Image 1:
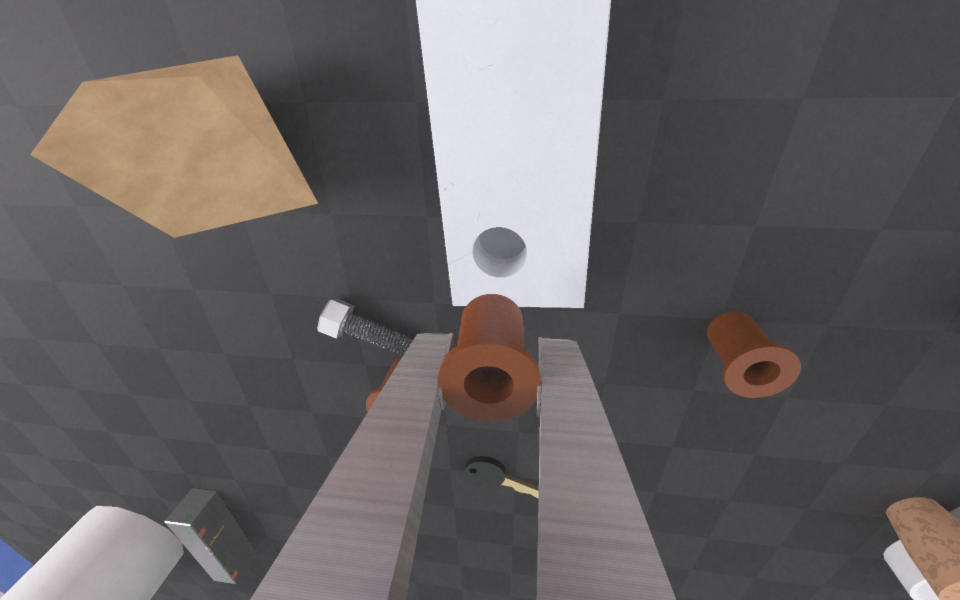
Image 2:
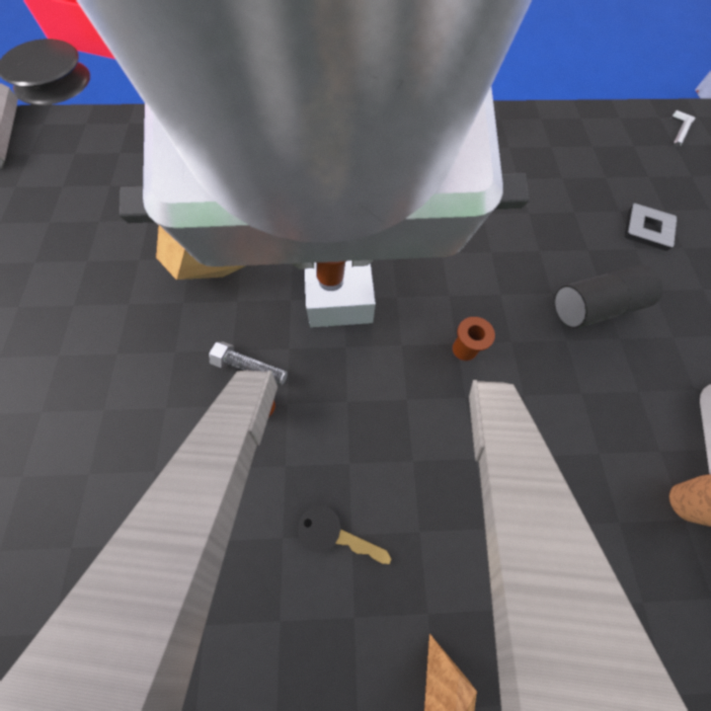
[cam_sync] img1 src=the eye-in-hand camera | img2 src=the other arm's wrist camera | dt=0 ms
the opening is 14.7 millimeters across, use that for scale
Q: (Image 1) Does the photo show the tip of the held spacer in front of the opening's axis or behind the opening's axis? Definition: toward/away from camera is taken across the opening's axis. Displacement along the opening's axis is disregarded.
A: Behind

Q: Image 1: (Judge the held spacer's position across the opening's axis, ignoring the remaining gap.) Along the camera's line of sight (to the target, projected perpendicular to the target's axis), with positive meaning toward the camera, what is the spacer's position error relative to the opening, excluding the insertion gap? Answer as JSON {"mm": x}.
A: {"mm": -8.8}

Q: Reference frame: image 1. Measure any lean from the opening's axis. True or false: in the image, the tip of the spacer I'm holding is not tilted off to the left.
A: False

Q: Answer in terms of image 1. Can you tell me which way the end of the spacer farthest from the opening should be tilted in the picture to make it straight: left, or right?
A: Left

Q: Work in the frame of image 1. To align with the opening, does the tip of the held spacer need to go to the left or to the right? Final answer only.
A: Left
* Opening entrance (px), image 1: (499, 253)
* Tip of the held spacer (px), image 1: (492, 320)
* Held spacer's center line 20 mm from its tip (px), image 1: (489, 377)
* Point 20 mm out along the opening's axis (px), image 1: (491, 290)
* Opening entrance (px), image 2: (331, 280)
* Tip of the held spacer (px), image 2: (330, 274)
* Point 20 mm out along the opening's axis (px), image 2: (329, 258)
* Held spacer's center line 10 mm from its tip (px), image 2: (330, 262)
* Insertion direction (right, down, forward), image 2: [-0.02, 0.41, 0.91]
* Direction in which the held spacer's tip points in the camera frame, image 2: [-0.10, 0.42, 0.90]
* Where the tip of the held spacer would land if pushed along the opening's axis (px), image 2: (331, 294)
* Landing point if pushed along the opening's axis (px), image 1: (499, 282)
